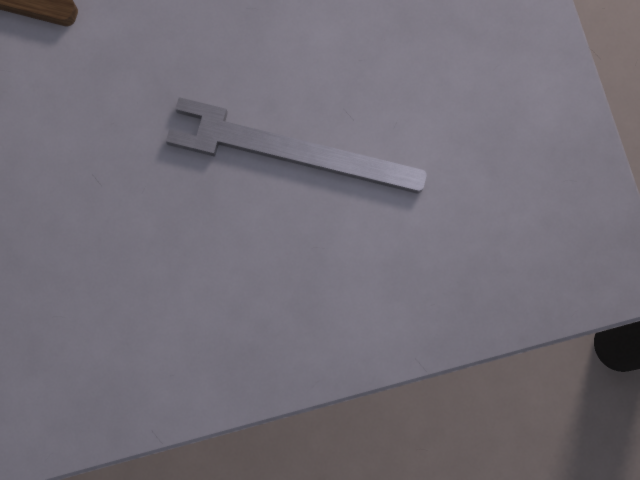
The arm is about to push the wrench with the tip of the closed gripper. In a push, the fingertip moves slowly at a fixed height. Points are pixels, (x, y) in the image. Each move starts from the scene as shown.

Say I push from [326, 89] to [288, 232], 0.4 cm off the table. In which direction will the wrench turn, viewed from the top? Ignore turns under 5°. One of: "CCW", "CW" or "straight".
CW

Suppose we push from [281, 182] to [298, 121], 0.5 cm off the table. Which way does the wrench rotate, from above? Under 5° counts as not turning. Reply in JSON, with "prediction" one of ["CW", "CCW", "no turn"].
{"prediction": "CCW"}

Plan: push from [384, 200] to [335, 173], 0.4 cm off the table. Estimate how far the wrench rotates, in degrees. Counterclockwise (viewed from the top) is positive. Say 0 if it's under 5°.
0

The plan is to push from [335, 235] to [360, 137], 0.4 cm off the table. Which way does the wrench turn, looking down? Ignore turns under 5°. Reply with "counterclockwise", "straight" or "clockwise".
counterclockwise

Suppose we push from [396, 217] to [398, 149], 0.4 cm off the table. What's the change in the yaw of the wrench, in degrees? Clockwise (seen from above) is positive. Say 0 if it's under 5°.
-16

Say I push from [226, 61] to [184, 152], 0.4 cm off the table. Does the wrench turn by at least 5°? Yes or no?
Yes

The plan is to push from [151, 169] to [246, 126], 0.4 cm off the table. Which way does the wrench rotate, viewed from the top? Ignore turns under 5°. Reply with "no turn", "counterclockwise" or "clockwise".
clockwise

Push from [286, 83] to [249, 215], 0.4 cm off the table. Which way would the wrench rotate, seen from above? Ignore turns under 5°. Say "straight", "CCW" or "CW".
CCW

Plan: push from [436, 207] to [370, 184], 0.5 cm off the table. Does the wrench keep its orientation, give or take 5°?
Yes.

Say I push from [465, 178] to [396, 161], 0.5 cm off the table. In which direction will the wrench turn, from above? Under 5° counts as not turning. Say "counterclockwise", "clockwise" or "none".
none

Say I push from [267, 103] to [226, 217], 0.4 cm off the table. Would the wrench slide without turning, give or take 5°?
No

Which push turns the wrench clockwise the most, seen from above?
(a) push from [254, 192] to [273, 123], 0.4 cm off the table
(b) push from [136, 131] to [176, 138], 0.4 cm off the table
(a)
